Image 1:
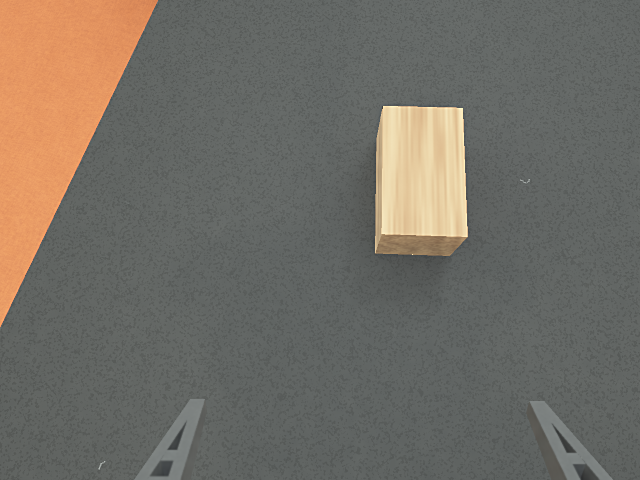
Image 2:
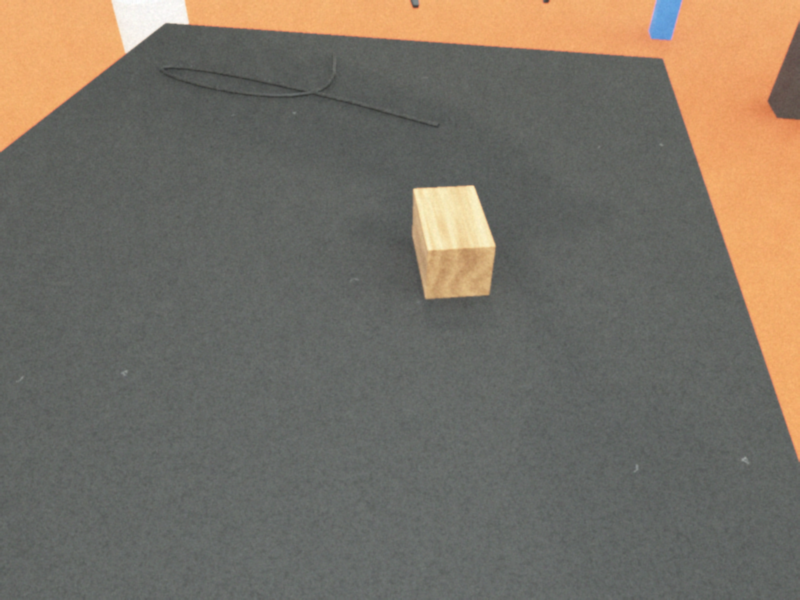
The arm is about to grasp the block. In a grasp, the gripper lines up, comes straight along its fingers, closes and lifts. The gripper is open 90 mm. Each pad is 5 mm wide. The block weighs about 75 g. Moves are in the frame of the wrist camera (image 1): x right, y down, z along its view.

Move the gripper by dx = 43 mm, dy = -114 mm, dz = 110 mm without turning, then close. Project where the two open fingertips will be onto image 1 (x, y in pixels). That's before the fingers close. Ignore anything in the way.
[341, 102] and [524, 101]

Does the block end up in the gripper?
No.

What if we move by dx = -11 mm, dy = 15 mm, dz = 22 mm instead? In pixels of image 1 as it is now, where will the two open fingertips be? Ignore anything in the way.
[187, 428] and [466, 430]

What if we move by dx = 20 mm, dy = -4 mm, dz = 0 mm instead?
[275, 392] and [598, 394]

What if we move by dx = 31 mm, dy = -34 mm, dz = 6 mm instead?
[314, 283] and [624, 284]

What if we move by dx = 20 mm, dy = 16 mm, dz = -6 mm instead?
[275, 472] and [613, 475]

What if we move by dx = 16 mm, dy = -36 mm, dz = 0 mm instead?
[262, 277] and [585, 278]

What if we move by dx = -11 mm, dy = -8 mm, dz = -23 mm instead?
[138, 402] and [519, 404]
